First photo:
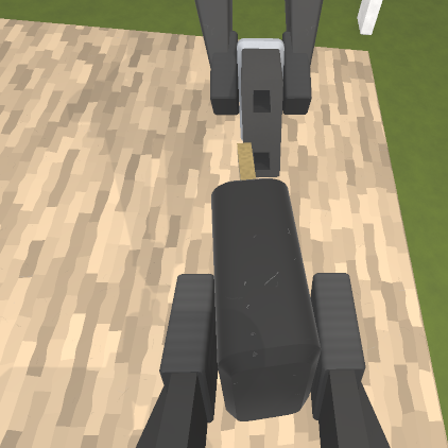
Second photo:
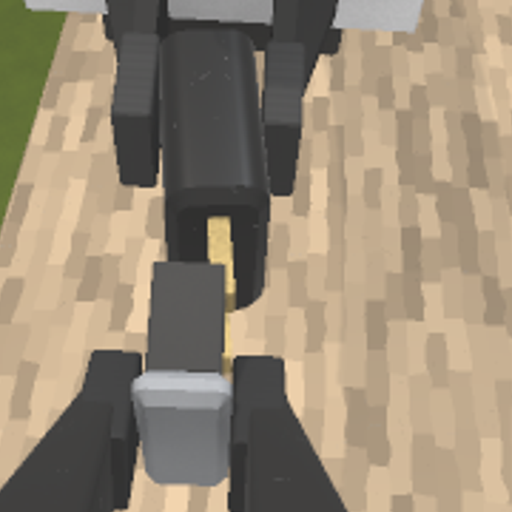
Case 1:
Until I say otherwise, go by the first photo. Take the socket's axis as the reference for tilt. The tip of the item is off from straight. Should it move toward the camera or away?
away
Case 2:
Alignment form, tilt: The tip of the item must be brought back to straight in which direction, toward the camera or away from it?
The tip must be brought back 5° away from the camera.
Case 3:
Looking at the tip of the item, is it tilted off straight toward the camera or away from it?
Toward
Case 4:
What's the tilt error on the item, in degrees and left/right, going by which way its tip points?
5° left
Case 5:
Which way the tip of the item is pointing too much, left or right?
It points too much to the left.
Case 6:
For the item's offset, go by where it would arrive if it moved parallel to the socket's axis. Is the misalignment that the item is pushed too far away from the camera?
Yes
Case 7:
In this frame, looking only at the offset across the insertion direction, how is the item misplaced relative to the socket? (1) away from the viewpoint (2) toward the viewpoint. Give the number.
1
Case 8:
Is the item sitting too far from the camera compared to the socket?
Yes
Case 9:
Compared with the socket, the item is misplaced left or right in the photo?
Left
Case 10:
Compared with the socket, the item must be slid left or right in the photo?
Right
